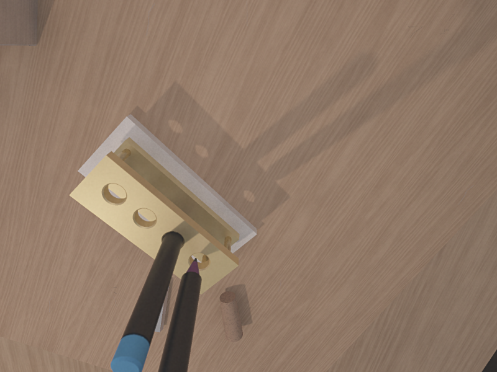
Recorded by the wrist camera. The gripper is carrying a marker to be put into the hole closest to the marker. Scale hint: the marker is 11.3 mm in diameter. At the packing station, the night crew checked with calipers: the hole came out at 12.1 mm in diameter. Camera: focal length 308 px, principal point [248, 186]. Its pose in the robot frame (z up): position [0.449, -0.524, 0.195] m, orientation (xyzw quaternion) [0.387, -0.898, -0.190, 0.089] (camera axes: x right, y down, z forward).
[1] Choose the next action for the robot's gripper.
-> Shift the marker 2 mm right and 2 mm away from the camera. Then guide it straight in.
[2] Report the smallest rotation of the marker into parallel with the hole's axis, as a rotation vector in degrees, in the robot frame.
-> [-1, 1, 0]
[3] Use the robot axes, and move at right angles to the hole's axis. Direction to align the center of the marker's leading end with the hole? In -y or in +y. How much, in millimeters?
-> 0 mm
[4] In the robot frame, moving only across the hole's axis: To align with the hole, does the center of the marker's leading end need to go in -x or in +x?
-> -x
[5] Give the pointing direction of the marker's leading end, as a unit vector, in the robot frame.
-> [0.01, 0.01, -1.00]
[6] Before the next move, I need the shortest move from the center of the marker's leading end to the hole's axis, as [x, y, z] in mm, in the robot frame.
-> [-3.2, 0.4, 0.0]
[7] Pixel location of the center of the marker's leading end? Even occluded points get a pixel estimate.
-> [195, 258]
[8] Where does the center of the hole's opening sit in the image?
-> [199, 261]
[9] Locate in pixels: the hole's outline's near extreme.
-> [201, 254]
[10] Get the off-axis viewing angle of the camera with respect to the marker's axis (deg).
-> 38
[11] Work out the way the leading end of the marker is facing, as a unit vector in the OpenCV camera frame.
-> [-0.03, -0.41, 0.91]
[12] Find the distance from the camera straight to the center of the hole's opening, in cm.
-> 19.5 cm
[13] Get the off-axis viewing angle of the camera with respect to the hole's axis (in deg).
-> 39
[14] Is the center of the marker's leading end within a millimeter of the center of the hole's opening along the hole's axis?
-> Yes
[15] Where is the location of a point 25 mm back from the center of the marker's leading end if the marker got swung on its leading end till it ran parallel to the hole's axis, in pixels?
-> [189, 288]
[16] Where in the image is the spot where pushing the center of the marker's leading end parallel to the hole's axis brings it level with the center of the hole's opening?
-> [195, 258]
